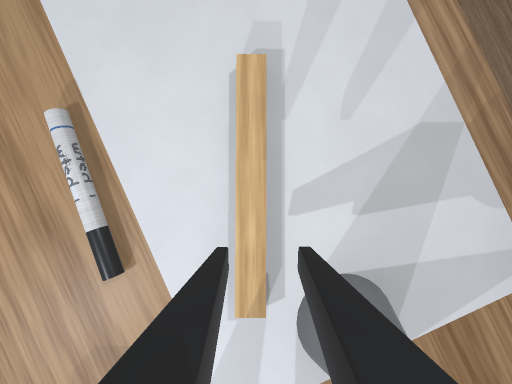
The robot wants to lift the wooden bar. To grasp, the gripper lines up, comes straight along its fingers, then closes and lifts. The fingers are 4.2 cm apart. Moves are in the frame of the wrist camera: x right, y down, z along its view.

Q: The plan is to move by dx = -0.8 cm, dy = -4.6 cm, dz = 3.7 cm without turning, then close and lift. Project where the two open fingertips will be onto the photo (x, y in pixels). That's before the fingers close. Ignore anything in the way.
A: (223, 184) and (279, 183)

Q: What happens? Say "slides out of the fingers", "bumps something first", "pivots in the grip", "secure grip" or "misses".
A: misses

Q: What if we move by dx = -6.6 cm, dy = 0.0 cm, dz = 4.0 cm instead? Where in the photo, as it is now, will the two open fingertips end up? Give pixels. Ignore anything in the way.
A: (147, 244) and (203, 244)

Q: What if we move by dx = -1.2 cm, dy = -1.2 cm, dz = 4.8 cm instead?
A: (220, 227) and (273, 227)

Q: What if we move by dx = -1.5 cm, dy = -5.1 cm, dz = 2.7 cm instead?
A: (211, 176) and (270, 175)

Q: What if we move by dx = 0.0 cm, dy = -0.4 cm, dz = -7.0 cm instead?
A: (205, 303) and (333, 301)

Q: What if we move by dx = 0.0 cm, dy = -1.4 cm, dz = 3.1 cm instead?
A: (233, 228) and (290, 227)

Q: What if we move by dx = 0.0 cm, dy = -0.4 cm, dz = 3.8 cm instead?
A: (234, 240) and (289, 239)

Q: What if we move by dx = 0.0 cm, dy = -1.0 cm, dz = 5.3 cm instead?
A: (235, 229) and (287, 228)
